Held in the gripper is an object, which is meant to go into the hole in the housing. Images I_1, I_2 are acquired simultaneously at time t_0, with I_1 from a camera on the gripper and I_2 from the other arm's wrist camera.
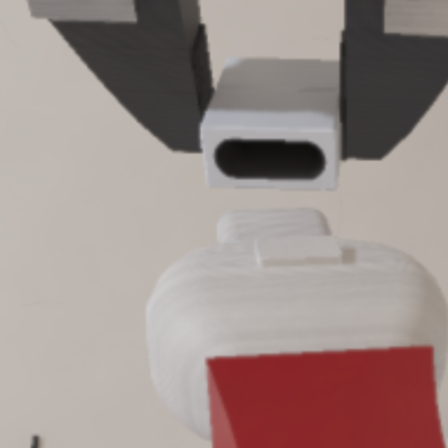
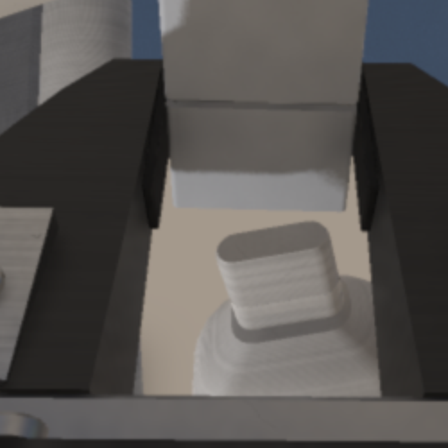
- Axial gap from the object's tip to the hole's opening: 16.8 mm
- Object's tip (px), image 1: [272, 225]
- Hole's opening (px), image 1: [270, 159]
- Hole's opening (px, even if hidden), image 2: [260, 182]
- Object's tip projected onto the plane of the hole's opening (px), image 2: [273, 164]
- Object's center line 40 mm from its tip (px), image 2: [311, 383]
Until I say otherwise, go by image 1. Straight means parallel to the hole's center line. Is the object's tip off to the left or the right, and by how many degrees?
The left, 12°
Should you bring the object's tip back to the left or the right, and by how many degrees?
The right, 12°
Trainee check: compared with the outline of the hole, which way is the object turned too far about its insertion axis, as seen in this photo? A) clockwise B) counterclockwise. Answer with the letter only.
A
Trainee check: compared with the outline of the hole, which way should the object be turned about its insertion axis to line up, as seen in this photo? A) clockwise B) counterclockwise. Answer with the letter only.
B
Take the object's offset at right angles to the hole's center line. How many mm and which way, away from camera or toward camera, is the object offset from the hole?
3.3 mm away from the camera.
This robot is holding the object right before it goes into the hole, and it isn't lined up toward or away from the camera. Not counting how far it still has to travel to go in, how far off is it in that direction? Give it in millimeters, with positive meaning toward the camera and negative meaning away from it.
-3.3 mm
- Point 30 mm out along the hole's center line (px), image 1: [250, 241]
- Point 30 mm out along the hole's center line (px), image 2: [257, 313]
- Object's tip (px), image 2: [271, 241]
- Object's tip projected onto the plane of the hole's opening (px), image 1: [282, 181]
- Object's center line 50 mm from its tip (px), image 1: [316, 401]
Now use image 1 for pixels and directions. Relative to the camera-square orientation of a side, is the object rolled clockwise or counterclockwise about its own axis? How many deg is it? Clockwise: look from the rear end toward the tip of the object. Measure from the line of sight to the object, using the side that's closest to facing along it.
Clockwise, 12°
